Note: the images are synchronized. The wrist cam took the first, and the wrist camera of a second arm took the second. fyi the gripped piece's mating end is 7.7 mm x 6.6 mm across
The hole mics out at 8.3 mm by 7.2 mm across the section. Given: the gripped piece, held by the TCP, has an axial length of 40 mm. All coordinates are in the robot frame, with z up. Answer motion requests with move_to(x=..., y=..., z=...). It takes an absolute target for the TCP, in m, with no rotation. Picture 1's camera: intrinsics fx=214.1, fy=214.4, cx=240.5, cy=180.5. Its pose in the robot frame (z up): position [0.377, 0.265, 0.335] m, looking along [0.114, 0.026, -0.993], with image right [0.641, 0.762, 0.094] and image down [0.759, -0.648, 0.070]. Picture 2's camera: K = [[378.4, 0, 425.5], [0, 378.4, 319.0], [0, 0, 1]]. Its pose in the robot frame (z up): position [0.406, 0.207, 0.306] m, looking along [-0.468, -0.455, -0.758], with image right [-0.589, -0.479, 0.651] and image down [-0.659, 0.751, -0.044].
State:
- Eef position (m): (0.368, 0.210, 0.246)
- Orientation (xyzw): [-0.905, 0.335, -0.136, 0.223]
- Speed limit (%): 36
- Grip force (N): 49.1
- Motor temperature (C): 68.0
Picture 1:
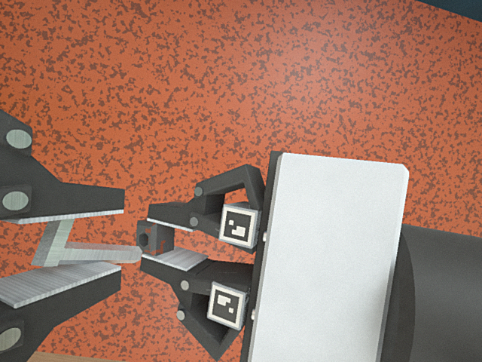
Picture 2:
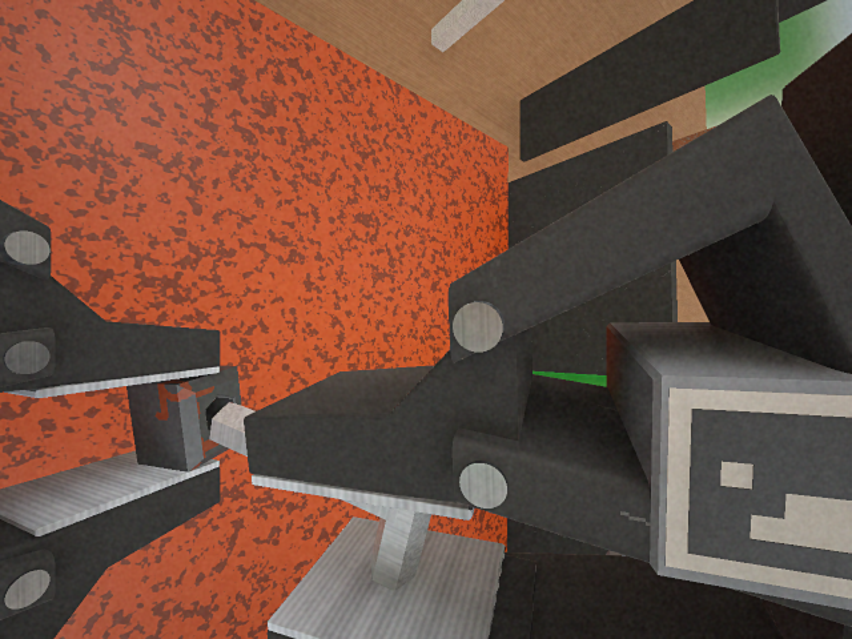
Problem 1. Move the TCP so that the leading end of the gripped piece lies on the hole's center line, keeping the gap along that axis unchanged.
move_to(x=0.360, y=0.205, z=0.240)
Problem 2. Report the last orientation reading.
[-0.905, 0.335, -0.136, 0.223]
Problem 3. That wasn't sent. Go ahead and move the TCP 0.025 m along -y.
move_to(x=0.368, y=0.185, z=0.246)
